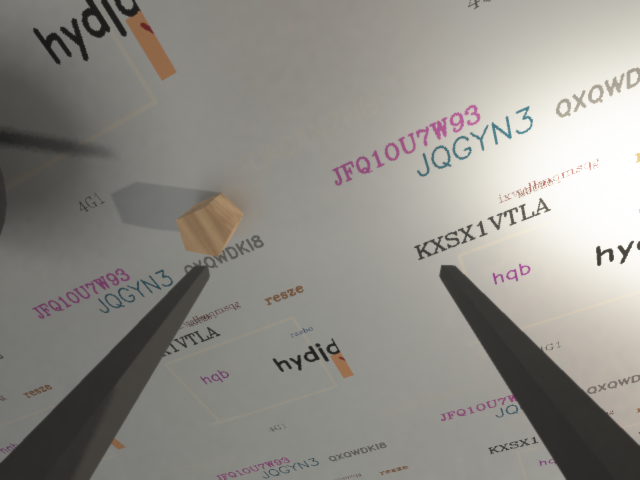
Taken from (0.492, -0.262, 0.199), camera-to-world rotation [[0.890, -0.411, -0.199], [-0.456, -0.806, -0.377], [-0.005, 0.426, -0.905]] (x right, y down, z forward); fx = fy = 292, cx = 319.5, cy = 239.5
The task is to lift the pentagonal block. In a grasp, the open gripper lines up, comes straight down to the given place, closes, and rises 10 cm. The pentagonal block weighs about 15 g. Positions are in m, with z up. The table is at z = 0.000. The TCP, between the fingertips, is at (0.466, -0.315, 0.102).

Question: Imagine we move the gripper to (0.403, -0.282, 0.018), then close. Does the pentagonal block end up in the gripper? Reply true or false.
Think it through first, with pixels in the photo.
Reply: Open fingertips: (144, 202) and (281, 201)
Their height above the table: 0.018 m
Way in: clear.
The fingers overlap it by 0.014 m from their tips.
They meet a corner or a slope.
That's too steep for friction to hold.
Answer: false

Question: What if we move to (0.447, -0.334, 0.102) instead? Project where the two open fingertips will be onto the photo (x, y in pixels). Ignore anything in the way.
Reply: (199, 322) and (410, 322)

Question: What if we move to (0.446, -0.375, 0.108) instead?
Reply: (247, 395) and (441, 395)

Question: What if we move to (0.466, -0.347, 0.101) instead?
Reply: (254, 325) and (461, 325)

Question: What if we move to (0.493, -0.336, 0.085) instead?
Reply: (298, 265) and (497, 264)
